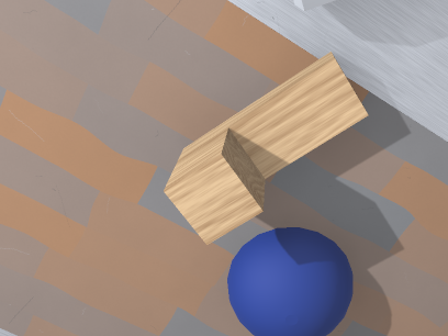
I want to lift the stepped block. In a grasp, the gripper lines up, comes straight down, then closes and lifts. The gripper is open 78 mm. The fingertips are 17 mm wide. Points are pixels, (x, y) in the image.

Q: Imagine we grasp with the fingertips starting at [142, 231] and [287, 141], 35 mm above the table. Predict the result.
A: It's held firmly, and lifts cleanly.
